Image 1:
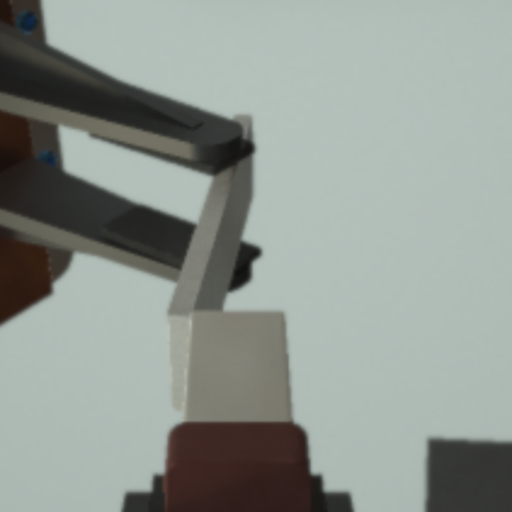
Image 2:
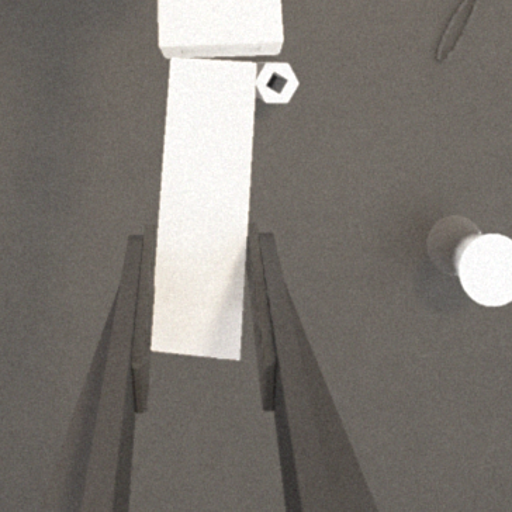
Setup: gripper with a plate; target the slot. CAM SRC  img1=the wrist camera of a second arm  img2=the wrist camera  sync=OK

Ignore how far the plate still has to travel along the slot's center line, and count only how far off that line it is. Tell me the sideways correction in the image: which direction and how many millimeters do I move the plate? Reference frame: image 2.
Right, 1.6 mm
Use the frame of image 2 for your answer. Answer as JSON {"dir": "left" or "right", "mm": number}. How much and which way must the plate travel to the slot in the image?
{"dir": "right", "mm": 1.6}
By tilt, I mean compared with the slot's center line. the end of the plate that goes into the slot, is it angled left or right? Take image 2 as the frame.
right
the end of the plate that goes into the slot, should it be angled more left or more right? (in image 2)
left
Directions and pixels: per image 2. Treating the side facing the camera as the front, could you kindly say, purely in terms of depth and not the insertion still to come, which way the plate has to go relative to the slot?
Toward the back
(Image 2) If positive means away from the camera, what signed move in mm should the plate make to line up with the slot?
+7.9 mm
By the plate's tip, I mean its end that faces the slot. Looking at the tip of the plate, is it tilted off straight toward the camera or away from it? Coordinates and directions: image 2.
Toward
